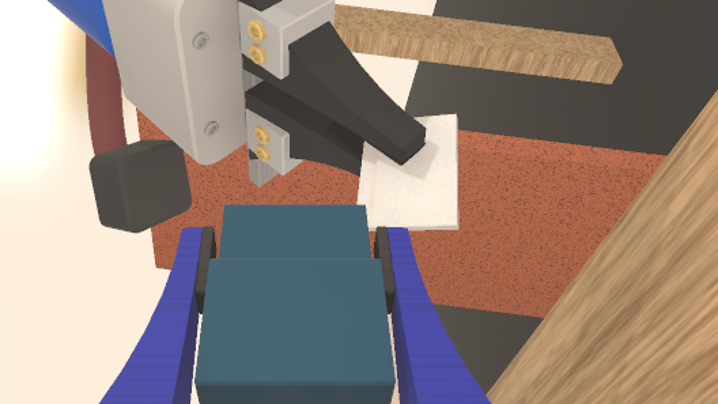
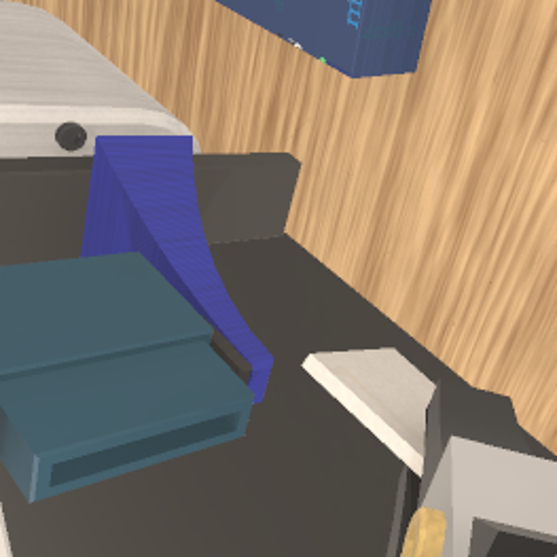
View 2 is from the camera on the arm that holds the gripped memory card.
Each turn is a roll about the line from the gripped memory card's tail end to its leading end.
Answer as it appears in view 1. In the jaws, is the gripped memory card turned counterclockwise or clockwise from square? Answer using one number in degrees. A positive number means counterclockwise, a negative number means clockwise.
19
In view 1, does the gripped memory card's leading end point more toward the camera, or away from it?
Toward
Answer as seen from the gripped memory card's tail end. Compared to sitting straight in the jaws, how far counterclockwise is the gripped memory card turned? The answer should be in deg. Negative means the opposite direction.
-19
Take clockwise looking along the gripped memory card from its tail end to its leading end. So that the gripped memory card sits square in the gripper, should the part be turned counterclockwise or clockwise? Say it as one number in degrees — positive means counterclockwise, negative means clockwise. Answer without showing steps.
19
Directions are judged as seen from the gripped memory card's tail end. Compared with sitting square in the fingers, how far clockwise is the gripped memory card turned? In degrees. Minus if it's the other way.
19
